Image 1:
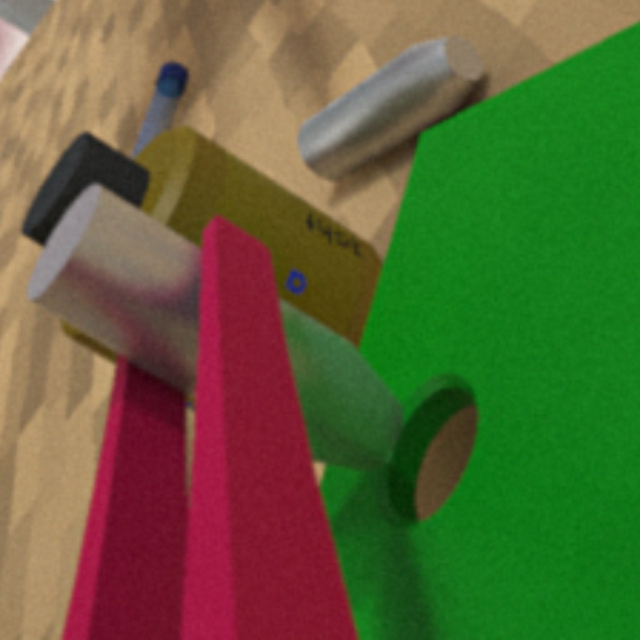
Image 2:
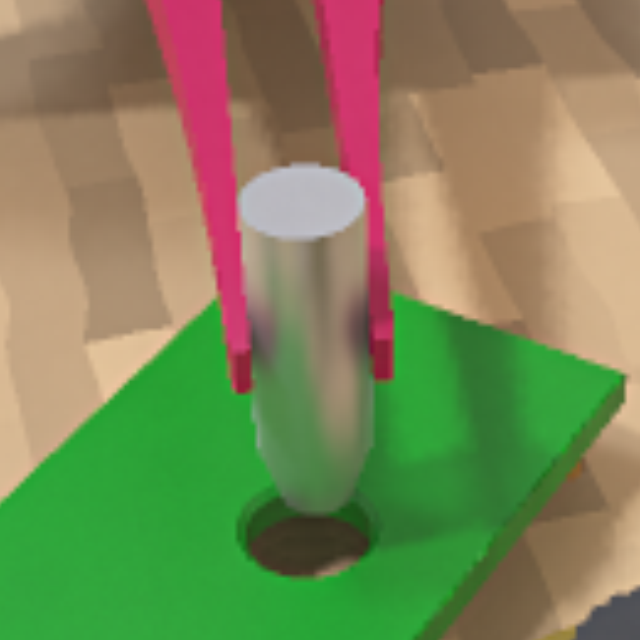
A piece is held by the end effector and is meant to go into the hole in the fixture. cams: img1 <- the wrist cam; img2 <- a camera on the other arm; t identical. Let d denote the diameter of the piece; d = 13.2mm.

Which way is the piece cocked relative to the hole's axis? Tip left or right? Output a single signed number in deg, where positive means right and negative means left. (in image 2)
0
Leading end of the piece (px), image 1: (378, 433)
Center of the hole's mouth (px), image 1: (424, 447)
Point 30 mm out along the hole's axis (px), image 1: (199, 309)
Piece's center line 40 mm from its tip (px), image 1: (68, 244)
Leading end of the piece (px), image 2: (316, 489)
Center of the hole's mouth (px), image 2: (308, 526)
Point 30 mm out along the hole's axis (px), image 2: (296, 327)
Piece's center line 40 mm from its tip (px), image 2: (302, 207)
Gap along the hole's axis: 5 mm
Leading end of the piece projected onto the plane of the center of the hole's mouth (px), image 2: (318, 523)
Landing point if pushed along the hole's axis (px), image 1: (417, 457)
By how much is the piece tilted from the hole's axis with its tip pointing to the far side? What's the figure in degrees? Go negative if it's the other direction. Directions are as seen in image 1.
0
